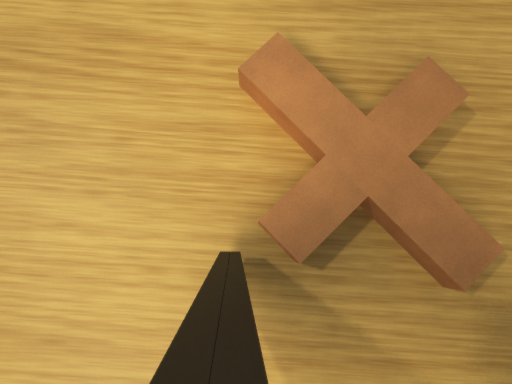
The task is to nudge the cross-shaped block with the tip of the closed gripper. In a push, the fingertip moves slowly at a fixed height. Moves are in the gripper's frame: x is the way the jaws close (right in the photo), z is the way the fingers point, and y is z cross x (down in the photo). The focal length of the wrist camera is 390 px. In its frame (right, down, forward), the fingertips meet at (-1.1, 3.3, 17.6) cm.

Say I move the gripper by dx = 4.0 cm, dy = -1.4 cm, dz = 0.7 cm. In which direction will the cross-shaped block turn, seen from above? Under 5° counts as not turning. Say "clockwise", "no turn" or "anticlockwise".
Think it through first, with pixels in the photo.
The push goes from (230, 265) to (319, 231).
In the photo, it goes mostly right.
The center of mass is at (361, 160).
The push's line passes below the center of mass.
Pushing right, below the center of mass, turns it counterclockwise.
Answer: anticlockwise
